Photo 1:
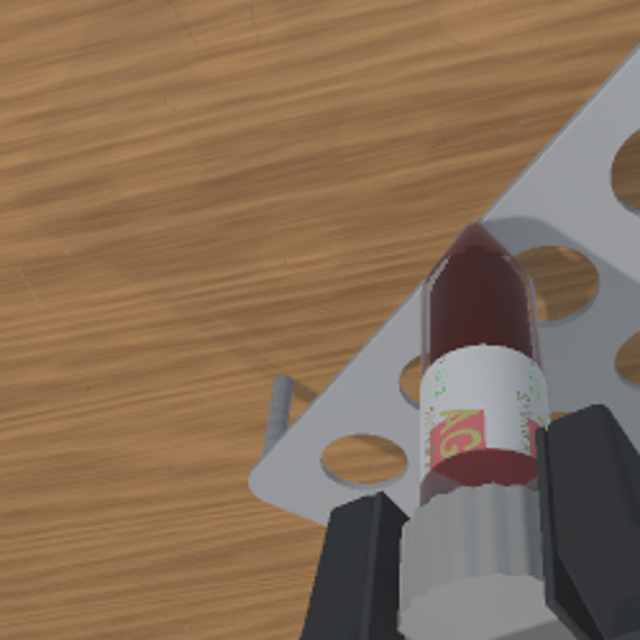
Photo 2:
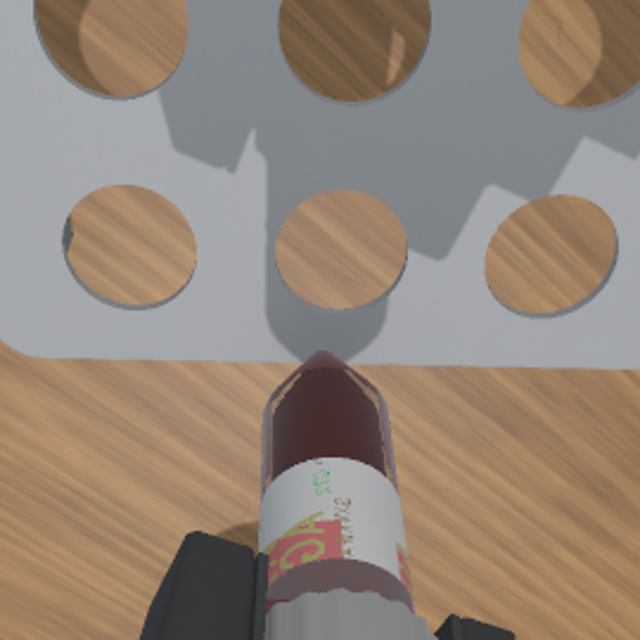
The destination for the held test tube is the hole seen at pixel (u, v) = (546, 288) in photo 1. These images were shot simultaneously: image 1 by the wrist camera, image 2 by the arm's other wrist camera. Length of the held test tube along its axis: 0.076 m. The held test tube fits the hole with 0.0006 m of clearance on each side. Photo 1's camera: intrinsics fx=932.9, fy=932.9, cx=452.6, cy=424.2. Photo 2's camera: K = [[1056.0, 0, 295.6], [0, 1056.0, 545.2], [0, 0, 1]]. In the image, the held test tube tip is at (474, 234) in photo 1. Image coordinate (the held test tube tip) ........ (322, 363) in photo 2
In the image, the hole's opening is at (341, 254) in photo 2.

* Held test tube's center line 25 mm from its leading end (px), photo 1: (479, 332)
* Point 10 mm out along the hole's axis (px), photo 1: (551, 325)
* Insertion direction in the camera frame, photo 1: [-0.02, -0.74, 0.67]
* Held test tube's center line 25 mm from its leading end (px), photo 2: (327, 457)
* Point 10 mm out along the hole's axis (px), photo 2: (344, 286)
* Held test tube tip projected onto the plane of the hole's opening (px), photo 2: (322, 362)
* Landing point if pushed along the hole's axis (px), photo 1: (474, 233)

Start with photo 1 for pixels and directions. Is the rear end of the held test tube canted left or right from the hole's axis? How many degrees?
0°

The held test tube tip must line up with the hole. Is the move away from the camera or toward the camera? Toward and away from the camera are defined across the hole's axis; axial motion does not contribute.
Away

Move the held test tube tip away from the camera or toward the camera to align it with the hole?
Away

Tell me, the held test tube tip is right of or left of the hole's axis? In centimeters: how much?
1.17 cm left

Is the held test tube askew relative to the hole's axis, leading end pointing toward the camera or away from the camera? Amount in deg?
0°
